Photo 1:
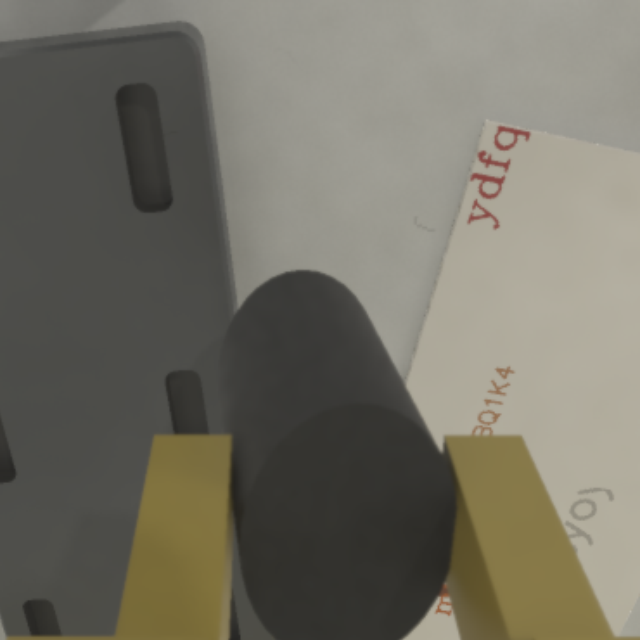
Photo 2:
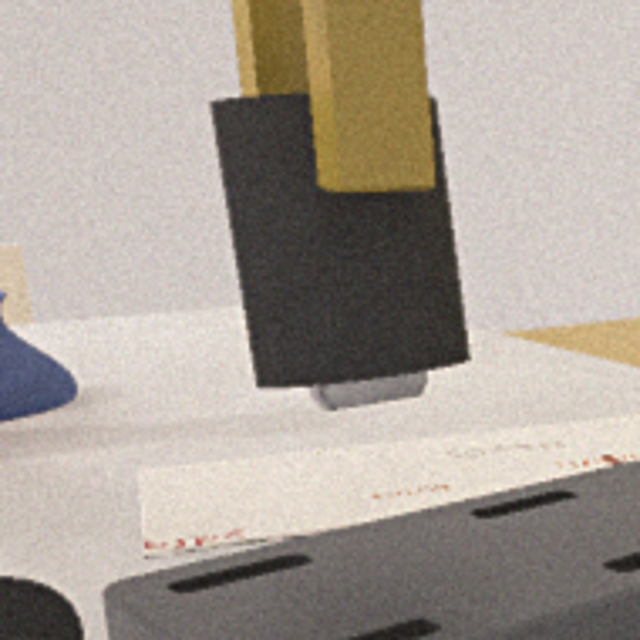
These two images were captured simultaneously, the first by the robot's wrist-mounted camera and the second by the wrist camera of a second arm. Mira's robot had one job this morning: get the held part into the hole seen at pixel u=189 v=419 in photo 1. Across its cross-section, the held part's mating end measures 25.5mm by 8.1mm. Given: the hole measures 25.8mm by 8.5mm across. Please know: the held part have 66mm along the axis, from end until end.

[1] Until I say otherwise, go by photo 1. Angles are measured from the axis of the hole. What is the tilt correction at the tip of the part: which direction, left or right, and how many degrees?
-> Right, 5°

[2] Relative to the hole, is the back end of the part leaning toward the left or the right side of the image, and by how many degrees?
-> Toward the right side, 5 degrees

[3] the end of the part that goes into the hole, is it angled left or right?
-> left

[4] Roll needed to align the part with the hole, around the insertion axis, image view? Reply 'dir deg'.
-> ccw 6

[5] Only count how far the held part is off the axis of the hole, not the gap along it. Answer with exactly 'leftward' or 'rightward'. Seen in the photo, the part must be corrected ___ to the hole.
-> leftward

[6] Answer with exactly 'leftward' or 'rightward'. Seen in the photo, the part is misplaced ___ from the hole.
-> rightward

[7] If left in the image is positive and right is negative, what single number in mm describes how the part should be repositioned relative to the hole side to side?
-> +23.0 mm

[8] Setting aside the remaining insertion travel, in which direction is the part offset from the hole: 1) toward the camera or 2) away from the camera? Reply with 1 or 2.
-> 1

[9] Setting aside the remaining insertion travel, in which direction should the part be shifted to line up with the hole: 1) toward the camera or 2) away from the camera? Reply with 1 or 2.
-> 2

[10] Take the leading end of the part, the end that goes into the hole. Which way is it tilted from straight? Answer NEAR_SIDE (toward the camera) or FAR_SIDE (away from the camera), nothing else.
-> FAR_SIDE

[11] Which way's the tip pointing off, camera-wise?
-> Away from the camera.
